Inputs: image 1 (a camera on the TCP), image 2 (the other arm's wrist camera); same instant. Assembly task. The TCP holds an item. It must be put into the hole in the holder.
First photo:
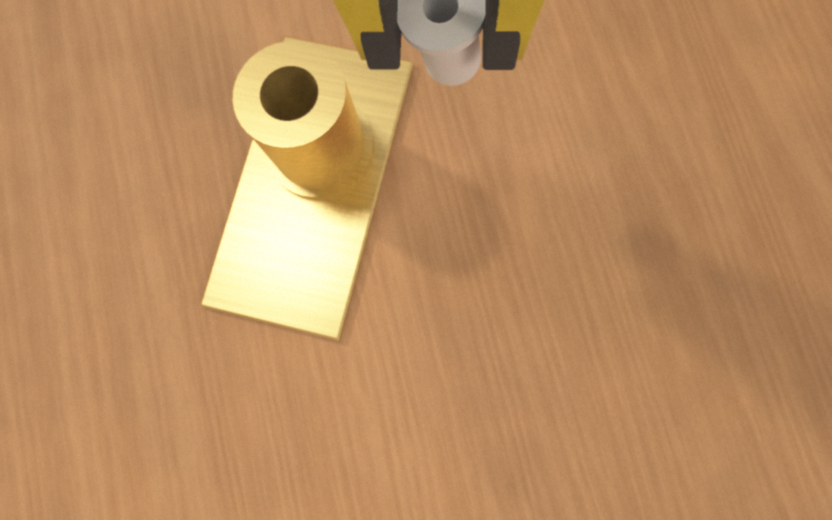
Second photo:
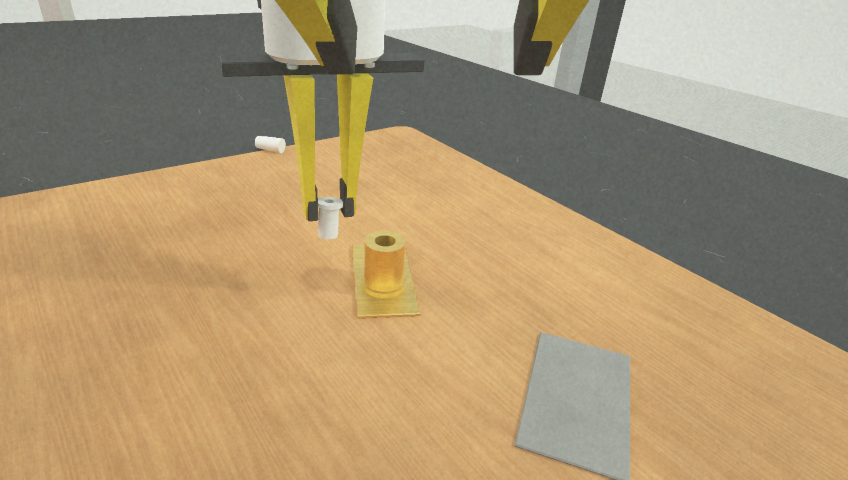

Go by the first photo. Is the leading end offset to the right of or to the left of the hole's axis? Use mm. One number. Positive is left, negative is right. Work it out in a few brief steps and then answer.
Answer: Leading end at (452, 58), hole at (288, 93)
Gap along the axis ≈ 9.9 mm
Pushed straight in, it lands at (452, 83)
Its miss has a component of 160.2 px right
Scale that way ≈ 4.89 px/mm
Offset = 160.2 / 4.89 = 32.8 mm
Answer: -32.8
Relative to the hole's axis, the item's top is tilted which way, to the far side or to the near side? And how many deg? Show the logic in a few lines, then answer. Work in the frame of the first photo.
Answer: If it were straight, the item would be seen about 29° from end-on
It's seen about 24° from end-on
Its top leans 29 - 24 = 5° to the near side, so its leading end points to the far side
Answer: near side, 5 deg
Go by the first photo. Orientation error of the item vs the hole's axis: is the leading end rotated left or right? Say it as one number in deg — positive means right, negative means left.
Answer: +7
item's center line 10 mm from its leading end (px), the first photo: (447, 33)
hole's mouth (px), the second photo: (385, 240)
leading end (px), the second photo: (327, 235)
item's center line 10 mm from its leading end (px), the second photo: (328, 218)
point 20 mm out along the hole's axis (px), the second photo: (386, 210)
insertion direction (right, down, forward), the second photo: [-0.06, 0.85, 0.52]
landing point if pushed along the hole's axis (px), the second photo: (328, 250)
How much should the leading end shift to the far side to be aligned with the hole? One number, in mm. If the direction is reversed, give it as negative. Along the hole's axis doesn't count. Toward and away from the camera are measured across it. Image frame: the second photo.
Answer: +10.9
